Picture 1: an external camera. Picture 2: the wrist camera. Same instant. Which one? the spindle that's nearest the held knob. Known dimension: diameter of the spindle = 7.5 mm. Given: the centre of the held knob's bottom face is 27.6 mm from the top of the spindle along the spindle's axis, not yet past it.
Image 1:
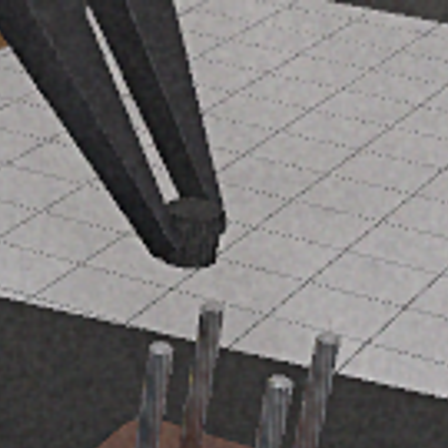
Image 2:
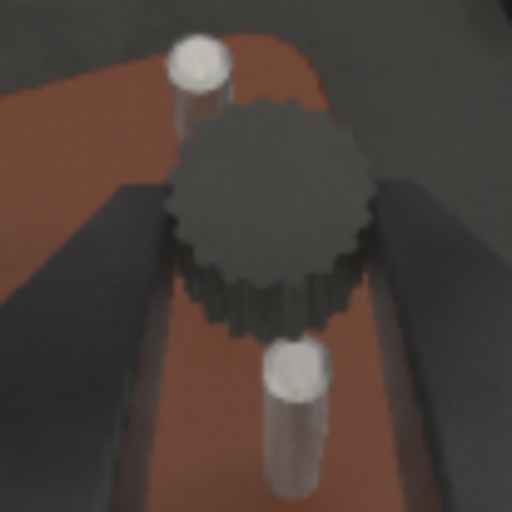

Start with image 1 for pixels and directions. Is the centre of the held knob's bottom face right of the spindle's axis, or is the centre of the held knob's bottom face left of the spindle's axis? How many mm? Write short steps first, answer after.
Leading end at (186, 258), spindle at (161, 345)
Gap along the axis ≈ 27.6 mm
Pushed straight on, it lands at (172, 345)
Its miss has a component of 11.2 px right
Scale that way ≈ 3.3 px/mm
Offset = 11.2 / 3.3 = 3.4 mm
=> Right, 3.4 mm
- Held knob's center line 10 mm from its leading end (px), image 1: (192, 225)
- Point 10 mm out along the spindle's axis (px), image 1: (166, 314)
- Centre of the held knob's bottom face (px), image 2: (271, 255)
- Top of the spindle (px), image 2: (297, 365)
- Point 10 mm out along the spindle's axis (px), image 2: (298, 337)
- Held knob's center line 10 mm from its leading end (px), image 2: (270, 212)
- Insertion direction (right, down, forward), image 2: [0.01, 0.40, 0.92]
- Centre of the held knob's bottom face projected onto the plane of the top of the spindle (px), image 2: (272, 345)
